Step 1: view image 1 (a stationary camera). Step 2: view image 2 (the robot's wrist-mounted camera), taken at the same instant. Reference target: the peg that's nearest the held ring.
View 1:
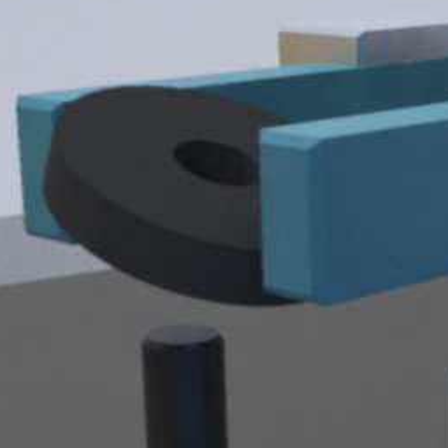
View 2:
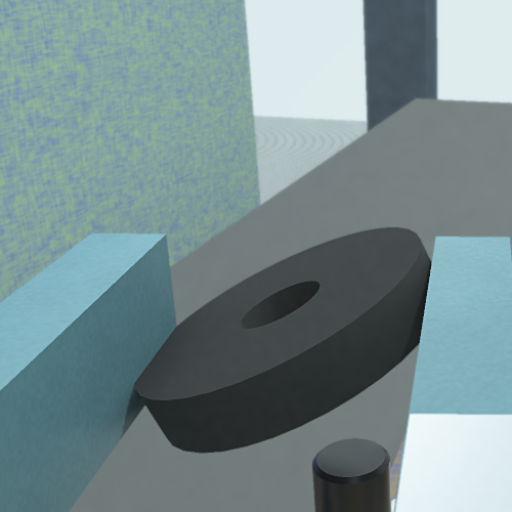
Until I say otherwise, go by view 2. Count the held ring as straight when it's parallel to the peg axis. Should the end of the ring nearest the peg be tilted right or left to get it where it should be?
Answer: left
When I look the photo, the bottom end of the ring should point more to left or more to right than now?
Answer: left
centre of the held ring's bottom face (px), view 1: (203, 217)
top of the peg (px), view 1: (182, 333)
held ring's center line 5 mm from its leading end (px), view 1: (212, 186)
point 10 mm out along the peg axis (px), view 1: (179, 267)
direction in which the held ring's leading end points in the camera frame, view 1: [-0.30, 0.81, 0.51]
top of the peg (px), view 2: (351, 457)
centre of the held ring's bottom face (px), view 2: (307, 353)
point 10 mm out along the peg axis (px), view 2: (348, 400)
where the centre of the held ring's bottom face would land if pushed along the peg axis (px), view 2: (314, 456)
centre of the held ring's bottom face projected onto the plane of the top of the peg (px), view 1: (208, 341)
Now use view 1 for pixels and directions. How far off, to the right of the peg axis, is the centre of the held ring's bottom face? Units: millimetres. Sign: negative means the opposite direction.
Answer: 3.7
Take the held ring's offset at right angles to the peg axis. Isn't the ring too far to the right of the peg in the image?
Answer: Yes
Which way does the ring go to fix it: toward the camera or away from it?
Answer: Away from the camera, 4.5 mm.
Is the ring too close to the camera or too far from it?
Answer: Too close
